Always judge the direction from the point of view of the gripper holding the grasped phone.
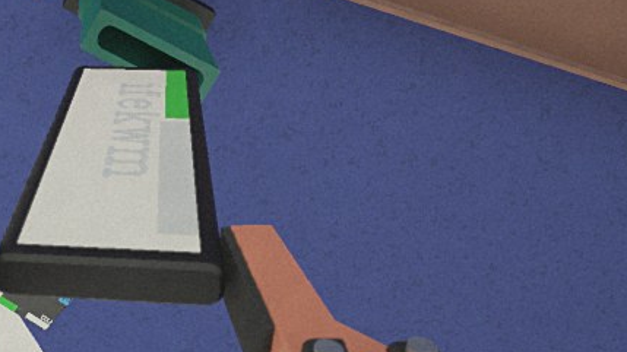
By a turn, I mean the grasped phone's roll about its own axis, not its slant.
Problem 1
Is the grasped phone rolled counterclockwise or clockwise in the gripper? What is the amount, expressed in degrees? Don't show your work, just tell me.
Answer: 1° counterclockwise
